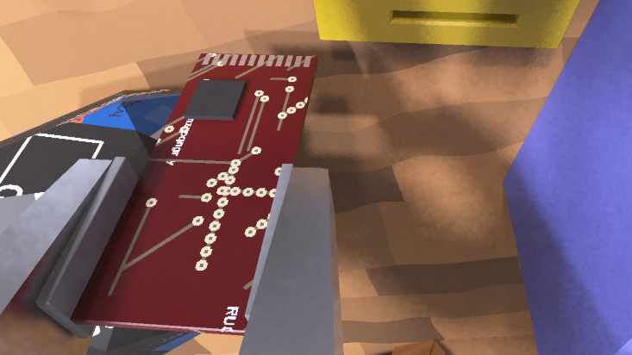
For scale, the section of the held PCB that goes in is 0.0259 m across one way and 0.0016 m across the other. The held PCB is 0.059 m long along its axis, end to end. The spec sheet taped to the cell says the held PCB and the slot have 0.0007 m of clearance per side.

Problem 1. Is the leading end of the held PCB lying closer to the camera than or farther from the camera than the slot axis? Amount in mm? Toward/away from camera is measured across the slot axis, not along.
Farther, 8 mm
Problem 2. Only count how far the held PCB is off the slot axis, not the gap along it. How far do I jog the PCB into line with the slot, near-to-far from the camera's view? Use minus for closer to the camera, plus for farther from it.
-8 mm
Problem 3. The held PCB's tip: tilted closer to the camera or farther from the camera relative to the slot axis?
Farther
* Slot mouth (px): (454, 19)
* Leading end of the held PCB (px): (259, 56)
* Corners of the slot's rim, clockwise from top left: (392, 12), (519, 16), (516, 25), (392, 21)
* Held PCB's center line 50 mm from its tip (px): (182, 270)
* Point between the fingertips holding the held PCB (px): (213, 180)
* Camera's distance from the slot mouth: 11.0 cm
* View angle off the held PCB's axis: 42°
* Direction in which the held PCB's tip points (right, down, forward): [0.08, -0.73, 0.68]
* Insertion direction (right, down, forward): [0.08, -0.85, 0.51]
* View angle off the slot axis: 47°
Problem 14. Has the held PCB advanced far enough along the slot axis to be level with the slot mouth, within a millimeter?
No
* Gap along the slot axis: 10 mm
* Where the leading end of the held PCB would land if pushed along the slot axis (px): (268, 21)
